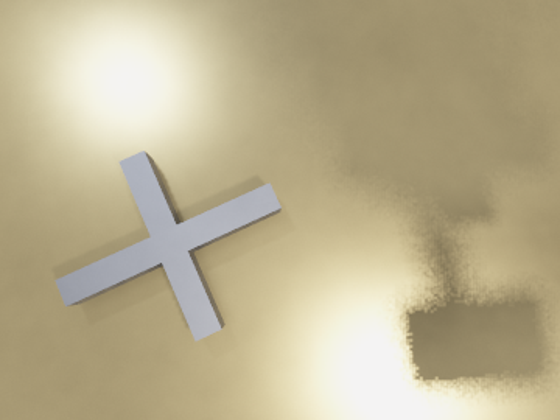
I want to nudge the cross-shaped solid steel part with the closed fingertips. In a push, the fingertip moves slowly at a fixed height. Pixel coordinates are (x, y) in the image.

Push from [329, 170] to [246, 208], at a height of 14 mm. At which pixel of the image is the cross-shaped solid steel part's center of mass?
[172, 244]

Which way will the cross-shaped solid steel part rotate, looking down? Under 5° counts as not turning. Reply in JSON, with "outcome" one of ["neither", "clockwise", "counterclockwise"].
{"outcome": "neither"}
